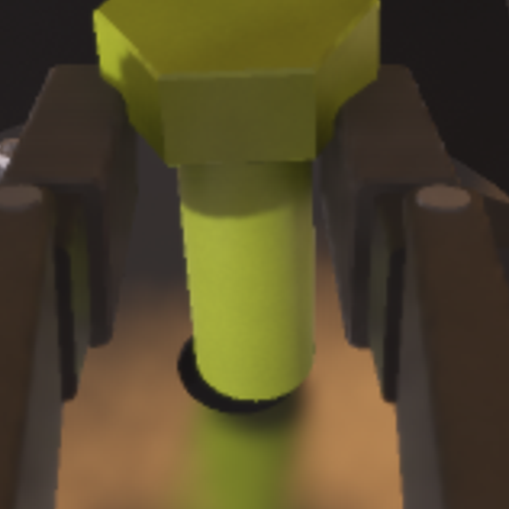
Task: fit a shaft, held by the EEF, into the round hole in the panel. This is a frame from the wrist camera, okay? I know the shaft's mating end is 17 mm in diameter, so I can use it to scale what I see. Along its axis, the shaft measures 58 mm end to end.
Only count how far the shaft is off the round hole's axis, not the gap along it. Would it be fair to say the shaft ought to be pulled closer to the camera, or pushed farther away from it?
pushed
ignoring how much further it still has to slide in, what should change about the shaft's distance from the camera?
make it farther
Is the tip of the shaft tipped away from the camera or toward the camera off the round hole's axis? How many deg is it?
0°
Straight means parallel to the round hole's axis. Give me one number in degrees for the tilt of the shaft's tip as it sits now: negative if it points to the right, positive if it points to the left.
-3°
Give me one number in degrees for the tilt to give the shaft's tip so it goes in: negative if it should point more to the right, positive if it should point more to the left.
+3°
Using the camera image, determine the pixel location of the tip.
(255, 352)
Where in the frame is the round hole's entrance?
(238, 364)
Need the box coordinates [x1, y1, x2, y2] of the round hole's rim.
[177, 319, 299, 414]
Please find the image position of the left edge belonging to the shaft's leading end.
(196, 353)
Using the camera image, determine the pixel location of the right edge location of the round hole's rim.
(299, 366)
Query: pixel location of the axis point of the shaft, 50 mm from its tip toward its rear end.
(238, 63)
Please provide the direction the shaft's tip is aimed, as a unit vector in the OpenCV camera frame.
[0.07, 0.81, 0.58]
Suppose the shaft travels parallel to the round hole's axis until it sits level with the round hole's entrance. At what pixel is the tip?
(254, 371)
